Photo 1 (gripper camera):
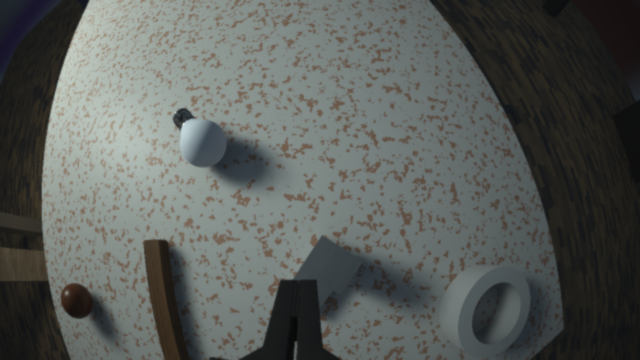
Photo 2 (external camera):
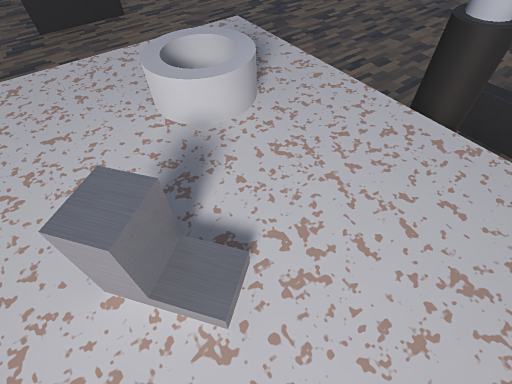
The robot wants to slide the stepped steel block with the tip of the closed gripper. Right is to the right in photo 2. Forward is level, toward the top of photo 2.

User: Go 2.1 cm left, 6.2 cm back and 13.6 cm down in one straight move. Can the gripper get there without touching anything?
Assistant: Yes
